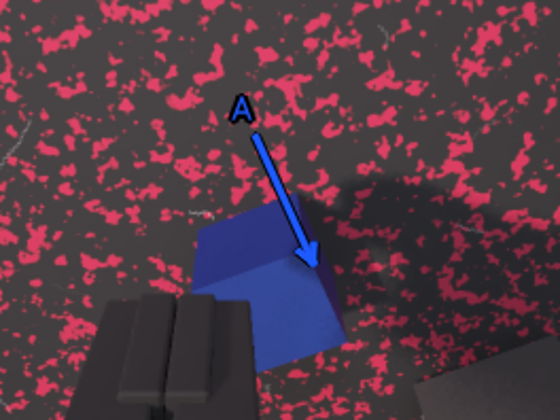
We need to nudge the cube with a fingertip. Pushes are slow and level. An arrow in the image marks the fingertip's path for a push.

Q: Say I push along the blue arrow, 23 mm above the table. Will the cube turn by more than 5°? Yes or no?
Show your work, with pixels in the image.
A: The push goes from [255, 136] to [313, 262].
In the image, it goes mostly down.
The center of mass is at [268, 282]. Projected to the push's height, it's at [270, 298].
The push's line passes right of the center of mass.
Pushing down, right of the center of mass, turns it clockwise.
Answer: Yes
